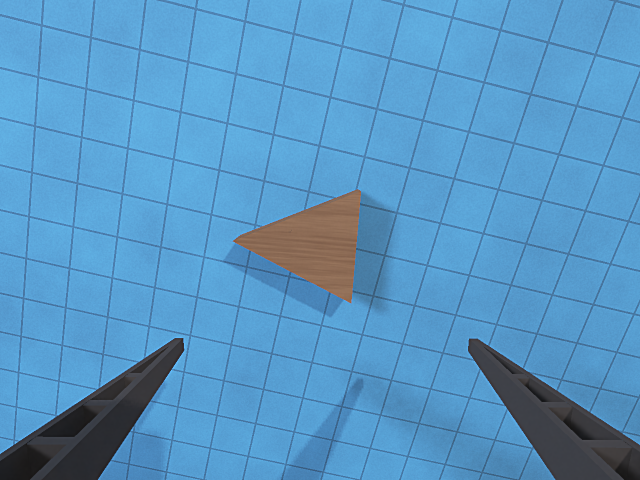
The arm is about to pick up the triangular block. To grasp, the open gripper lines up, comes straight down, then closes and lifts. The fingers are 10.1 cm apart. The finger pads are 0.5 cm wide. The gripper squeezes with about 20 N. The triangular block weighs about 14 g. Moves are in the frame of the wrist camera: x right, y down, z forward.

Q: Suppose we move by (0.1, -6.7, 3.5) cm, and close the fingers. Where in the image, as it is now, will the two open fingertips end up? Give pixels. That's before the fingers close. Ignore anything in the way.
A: (216, 174) and (438, 173)

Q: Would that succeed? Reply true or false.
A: false
